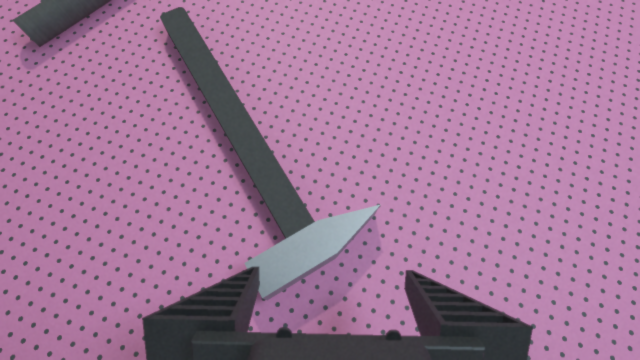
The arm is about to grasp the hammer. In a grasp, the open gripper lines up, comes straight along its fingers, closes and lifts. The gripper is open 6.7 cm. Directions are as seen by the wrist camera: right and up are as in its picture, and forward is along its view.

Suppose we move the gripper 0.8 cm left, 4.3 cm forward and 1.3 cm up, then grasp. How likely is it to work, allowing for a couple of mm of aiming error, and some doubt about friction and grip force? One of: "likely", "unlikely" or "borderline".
borderline

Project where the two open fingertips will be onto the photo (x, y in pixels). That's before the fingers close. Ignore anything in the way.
[257, 233] and [373, 235]

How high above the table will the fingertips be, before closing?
1.5 cm

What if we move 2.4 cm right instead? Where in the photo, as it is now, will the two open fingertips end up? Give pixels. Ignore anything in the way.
[312, 275] and [457, 279]
